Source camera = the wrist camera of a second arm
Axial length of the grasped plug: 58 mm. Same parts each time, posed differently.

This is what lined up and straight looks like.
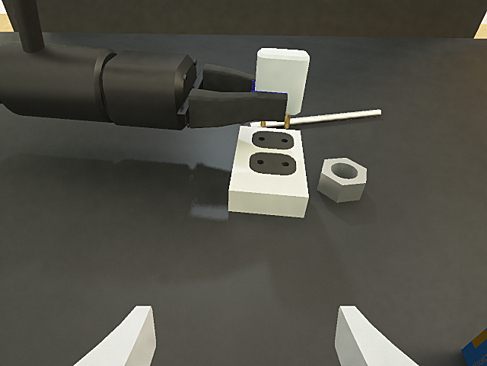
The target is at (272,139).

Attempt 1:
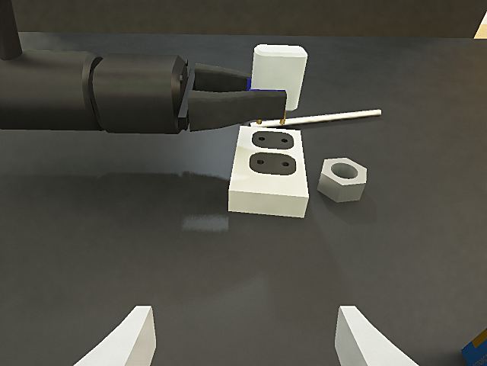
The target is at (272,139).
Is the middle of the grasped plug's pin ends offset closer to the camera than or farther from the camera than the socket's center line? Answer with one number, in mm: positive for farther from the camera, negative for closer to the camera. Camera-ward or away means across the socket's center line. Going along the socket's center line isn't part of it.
0.1

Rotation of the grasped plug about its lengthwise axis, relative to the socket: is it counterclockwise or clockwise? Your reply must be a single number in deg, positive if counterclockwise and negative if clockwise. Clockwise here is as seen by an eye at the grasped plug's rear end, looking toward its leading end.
11
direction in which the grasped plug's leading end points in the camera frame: [-0.07, 0.75, 0.66]
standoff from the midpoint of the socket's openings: 14.7 mm

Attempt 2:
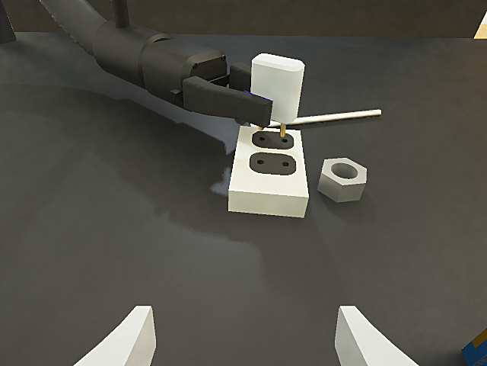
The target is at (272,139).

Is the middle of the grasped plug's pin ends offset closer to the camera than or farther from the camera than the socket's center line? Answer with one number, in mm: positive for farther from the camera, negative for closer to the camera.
-2.5

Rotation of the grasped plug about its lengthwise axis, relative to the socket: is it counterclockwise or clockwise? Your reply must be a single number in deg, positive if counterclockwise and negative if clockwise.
-24
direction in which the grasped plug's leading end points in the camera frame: [-0.02, 0.75, 0.66]
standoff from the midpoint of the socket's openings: 7.9 mm

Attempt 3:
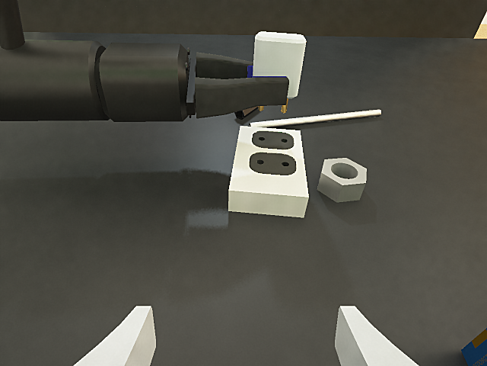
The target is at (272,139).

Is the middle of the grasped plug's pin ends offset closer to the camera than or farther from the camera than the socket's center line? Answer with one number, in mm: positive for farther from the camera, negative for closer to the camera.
12.3

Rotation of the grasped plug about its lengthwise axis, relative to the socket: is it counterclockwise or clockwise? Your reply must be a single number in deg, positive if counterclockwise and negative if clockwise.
-1
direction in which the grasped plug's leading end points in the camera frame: [-0.05, 0.77, 0.63]
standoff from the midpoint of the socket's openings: 19.7 mm

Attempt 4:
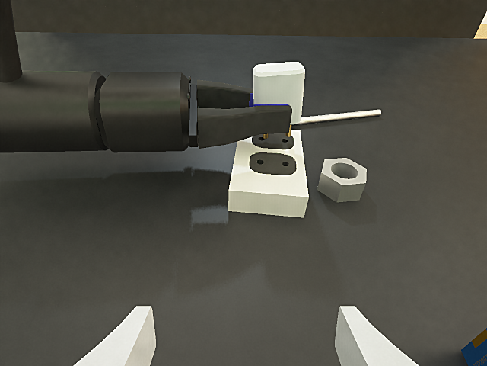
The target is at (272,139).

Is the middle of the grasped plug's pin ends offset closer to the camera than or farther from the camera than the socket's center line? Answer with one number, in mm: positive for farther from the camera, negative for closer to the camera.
-1.1

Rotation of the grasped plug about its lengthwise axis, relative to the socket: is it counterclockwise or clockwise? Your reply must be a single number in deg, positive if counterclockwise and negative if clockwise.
8
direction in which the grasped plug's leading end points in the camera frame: [0.05, 0.74, 0.68]
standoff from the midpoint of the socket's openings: 3.9 mm

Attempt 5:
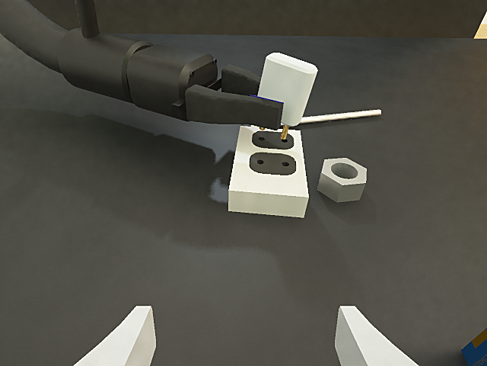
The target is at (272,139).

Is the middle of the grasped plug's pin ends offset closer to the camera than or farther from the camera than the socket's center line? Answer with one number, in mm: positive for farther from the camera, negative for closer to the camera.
-5.7

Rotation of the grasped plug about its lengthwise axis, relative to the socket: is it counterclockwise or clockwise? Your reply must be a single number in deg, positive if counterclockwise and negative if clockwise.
-25
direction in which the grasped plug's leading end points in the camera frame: [-0.18, 0.77, 0.61]
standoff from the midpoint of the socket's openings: 8.7 mm

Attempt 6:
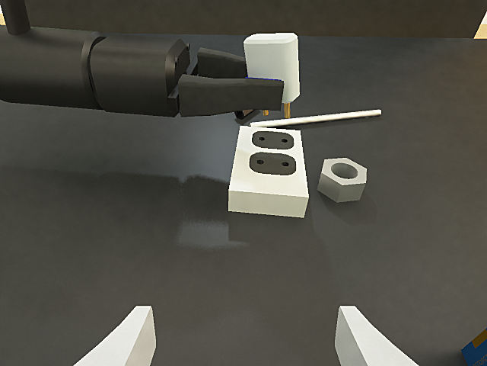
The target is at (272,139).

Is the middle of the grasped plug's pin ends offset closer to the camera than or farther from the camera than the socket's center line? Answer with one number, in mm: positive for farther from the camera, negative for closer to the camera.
-3.2

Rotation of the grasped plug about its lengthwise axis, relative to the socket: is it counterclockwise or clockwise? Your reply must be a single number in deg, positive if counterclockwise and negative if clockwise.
-27
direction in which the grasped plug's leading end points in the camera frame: [0.15, 0.78, 0.60]
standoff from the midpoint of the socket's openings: 23.2 mm

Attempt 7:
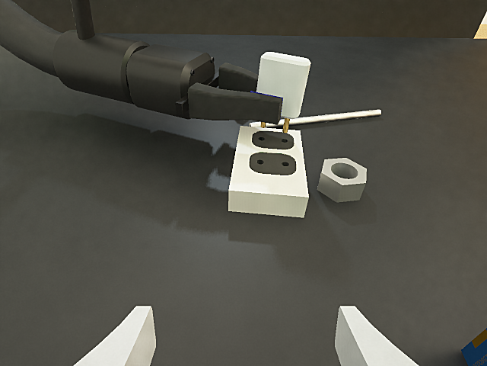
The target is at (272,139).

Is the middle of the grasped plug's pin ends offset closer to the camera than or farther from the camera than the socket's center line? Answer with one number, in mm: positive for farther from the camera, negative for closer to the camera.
5.3

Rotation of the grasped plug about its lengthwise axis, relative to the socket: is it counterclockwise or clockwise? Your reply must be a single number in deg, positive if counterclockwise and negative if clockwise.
-14
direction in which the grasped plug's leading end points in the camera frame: [-0.10, 0.82, 0.57]
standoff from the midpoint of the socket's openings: 6.5 mm
